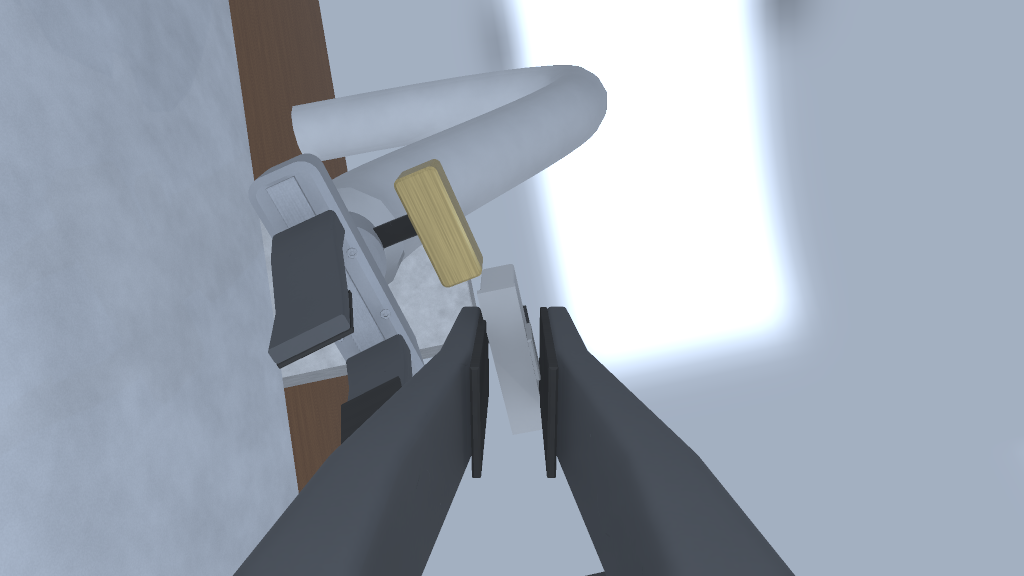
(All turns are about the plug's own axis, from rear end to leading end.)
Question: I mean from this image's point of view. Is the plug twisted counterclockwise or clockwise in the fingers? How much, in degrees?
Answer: 12 deg counterclockwise
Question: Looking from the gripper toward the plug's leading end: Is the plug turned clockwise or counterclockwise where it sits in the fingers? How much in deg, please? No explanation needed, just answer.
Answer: 12 deg counterclockwise
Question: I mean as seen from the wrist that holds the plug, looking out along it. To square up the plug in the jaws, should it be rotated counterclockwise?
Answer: no
